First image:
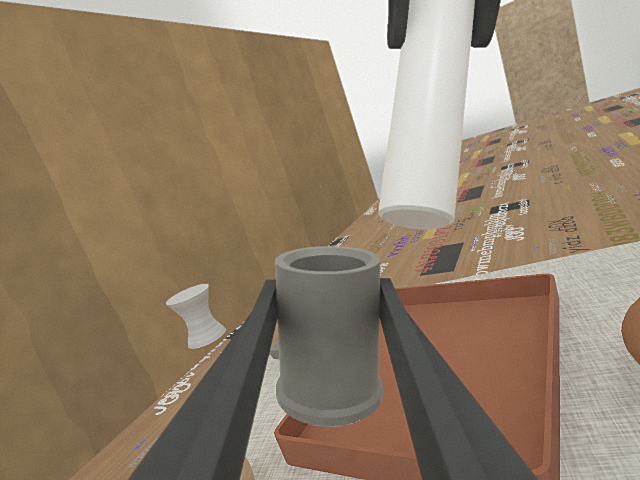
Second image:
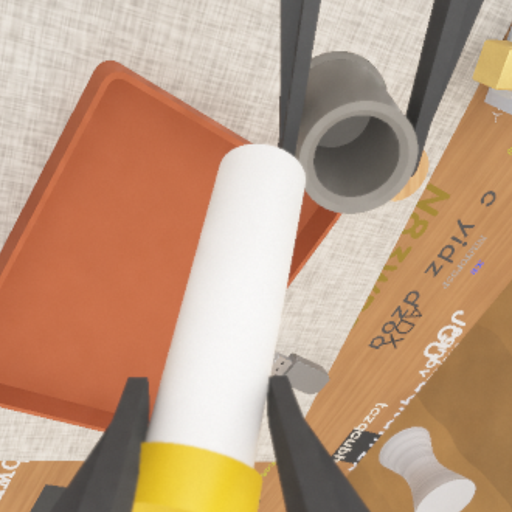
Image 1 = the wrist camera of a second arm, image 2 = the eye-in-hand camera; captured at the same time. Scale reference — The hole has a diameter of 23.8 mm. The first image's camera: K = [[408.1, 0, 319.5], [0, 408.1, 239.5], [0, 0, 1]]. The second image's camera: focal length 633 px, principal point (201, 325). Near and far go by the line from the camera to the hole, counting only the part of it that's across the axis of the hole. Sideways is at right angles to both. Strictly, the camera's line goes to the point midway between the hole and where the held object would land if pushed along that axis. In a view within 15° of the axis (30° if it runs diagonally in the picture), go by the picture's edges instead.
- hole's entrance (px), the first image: (327, 258)
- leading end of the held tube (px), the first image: (415, 220)
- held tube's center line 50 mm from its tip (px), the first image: (431, 76)
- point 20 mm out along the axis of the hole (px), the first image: (326, 194)
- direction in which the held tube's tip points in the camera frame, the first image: [-0.16, 0.97, -0.20]
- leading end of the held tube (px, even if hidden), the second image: (262, 173)
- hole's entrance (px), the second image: (357, 160)
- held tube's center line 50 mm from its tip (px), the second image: (225, 338)
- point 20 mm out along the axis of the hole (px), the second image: (372, 191)
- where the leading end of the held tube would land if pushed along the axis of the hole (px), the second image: (259, 157)
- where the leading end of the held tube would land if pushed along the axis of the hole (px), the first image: (413, 256)
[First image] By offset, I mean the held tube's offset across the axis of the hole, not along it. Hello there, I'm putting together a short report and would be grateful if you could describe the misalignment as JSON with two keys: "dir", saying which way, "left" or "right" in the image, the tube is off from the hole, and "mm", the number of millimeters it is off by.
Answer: {"dir": "right", "mm": 26.7}
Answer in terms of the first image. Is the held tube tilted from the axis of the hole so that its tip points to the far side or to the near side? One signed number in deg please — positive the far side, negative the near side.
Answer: -26
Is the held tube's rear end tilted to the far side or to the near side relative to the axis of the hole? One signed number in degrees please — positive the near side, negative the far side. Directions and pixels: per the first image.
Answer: -26
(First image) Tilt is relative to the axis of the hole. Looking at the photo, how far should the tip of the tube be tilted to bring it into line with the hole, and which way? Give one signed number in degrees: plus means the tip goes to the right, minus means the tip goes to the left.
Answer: 7°
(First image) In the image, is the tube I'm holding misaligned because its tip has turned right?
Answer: No
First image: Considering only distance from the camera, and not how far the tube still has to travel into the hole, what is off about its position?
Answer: It is too far from the camera
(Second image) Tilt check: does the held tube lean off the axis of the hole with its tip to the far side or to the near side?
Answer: near side
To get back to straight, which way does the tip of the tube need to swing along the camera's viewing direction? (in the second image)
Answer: Away from the camera
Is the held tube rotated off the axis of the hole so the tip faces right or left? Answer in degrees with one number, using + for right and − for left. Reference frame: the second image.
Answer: 20
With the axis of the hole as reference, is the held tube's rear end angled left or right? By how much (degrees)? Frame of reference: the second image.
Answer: left, 20°
